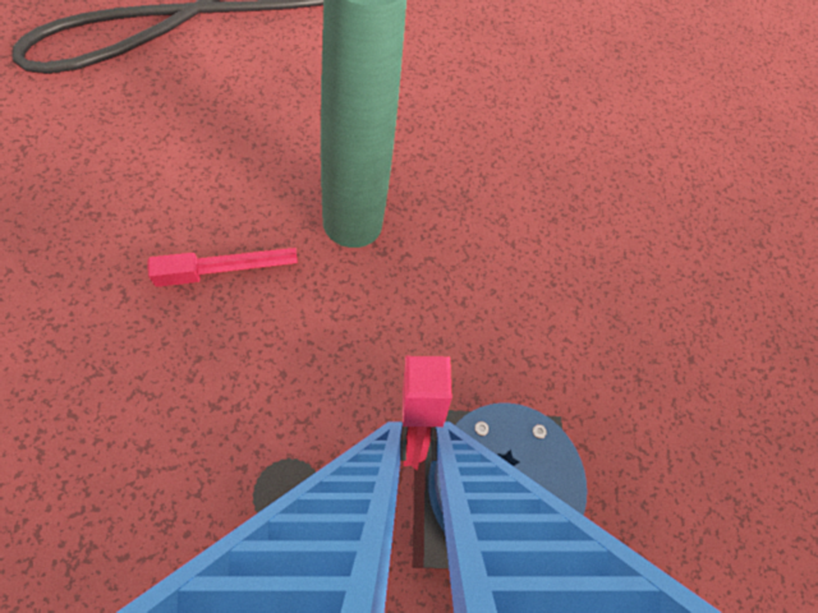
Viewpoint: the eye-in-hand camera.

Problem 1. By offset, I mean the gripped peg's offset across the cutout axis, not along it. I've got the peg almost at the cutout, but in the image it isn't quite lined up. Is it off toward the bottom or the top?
bottom
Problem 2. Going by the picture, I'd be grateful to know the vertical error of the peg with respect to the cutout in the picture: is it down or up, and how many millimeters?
Down, 1 mm
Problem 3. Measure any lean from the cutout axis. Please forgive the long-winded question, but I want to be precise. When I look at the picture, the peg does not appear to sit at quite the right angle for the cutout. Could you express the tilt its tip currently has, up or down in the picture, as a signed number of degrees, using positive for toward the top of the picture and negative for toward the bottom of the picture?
-5.2°
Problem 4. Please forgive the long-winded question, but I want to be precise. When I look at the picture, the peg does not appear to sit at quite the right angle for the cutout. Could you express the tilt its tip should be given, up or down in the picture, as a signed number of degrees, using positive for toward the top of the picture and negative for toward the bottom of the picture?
+5.2°
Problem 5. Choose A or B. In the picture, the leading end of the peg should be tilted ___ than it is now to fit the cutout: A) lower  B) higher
B
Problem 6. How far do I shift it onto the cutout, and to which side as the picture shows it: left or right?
37 mm to the right
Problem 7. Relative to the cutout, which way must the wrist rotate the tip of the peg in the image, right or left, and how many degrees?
Left, 4.9 degrees
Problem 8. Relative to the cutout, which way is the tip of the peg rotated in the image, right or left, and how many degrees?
Right, 4.9 degrees
